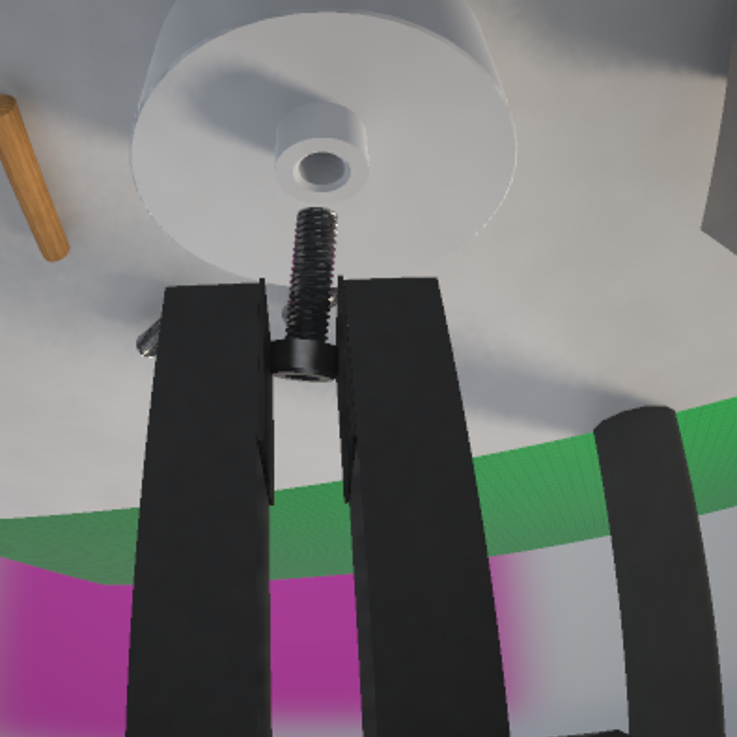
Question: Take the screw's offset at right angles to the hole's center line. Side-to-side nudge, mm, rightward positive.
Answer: 0.7 mm
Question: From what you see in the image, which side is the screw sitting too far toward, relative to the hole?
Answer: The left
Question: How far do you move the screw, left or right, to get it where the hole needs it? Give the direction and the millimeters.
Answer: 0.7 mm right
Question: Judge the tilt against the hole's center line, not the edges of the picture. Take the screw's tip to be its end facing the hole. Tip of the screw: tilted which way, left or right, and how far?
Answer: 6° to the right
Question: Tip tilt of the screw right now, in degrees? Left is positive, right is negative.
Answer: -6°
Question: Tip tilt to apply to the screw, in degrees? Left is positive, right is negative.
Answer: +6°
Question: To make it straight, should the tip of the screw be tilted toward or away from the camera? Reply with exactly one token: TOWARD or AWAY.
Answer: AWAY
